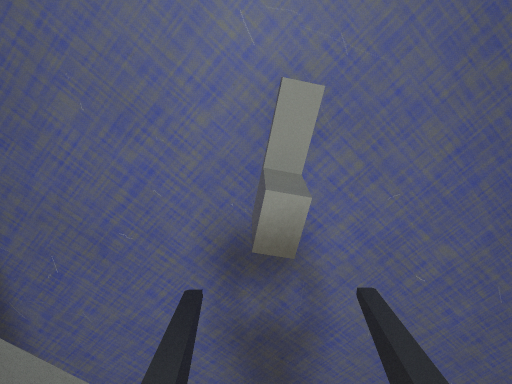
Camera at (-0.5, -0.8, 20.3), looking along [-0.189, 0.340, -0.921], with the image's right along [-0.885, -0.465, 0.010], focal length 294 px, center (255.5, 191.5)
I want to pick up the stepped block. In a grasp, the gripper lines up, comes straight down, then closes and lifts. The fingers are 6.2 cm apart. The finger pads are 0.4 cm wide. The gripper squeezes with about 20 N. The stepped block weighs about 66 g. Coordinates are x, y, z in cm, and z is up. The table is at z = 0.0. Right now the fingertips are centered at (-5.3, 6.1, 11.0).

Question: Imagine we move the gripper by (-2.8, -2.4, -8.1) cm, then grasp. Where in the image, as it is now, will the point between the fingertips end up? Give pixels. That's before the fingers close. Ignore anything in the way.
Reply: (325, 193)

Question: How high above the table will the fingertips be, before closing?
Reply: 2.9 cm

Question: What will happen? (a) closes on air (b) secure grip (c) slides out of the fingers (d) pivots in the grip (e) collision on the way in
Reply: e

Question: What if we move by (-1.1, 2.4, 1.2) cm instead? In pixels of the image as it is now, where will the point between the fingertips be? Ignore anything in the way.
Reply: (276, 364)

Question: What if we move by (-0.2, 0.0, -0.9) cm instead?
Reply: (282, 279)
